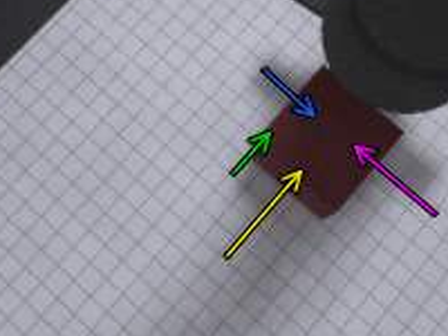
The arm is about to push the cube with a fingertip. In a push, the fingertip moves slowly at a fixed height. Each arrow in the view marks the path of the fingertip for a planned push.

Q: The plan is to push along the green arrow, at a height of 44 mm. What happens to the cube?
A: It slides, and turns clockwise by about 15° (seen from above).
